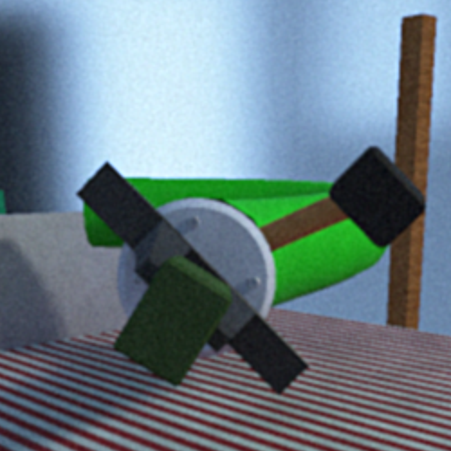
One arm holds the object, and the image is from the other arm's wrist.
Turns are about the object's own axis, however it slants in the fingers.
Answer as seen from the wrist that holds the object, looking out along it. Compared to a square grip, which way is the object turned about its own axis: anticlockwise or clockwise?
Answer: Clockwise
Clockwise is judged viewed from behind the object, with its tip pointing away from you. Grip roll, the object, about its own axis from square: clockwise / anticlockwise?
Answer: Clockwise
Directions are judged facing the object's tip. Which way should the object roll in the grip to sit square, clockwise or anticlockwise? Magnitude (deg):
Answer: 13° clockwise
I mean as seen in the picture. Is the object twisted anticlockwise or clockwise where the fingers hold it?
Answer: Anticlockwise
